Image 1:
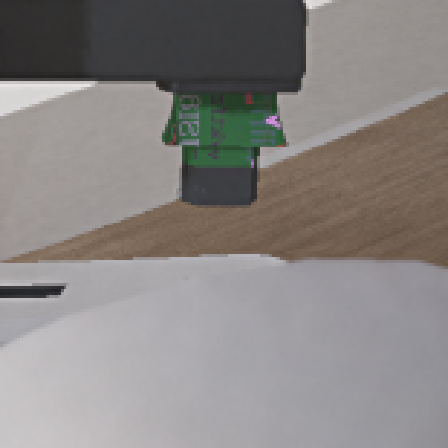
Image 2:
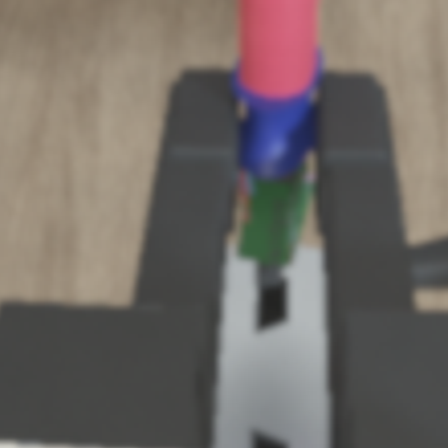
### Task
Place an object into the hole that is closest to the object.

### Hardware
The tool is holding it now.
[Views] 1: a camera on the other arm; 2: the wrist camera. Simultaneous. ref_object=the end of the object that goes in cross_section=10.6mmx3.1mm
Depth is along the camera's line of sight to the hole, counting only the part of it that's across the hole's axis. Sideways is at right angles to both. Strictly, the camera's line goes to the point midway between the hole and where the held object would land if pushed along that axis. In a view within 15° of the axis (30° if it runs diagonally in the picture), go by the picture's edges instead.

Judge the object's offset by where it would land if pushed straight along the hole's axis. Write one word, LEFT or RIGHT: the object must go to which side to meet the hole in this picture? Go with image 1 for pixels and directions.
RIGHT
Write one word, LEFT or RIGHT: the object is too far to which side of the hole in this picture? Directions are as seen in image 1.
LEFT
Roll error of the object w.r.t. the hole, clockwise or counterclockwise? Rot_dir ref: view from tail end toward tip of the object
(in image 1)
clockwise
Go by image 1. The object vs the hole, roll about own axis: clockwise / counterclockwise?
clockwise
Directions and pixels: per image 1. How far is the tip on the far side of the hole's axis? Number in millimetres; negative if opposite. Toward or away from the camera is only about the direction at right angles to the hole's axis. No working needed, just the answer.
-1.5
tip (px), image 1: (220, 203)
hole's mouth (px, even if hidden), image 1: (237, 282)
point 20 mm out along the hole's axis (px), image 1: (246, 135)
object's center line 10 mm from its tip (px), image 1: (224, 128)
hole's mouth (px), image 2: (272, 299)
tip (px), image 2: (274, 263)
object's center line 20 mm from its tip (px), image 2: (276, 149)
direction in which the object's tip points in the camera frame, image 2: [-0.02, 0.80, 0.60]
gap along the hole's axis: 11.0 mm
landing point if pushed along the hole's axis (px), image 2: (273, 316)
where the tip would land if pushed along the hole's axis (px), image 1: (214, 284)
